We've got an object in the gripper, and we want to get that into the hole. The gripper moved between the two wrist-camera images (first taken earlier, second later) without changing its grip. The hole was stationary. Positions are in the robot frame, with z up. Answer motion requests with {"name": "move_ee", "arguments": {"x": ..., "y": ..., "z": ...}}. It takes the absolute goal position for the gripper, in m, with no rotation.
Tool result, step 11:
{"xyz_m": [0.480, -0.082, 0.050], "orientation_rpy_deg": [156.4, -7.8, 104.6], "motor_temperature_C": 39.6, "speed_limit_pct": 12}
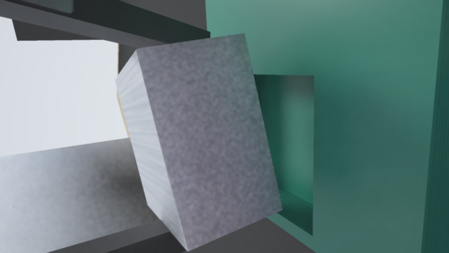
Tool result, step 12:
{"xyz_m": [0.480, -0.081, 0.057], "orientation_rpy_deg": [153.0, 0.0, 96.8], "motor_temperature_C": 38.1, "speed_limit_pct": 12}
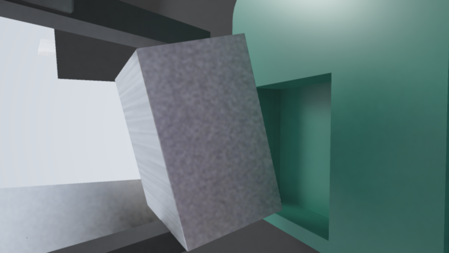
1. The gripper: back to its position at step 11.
{"name": "move_ee", "arguments": {"x": 0.480, "y": -0.082, "z": 0.050}}
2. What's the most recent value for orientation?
[153.0, 0.0, 96.8]
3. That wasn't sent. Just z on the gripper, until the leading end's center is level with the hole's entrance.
{"name": "move_ee", "arguments": {"x": 0.480, "y": -0.081, "z": 0.031}}
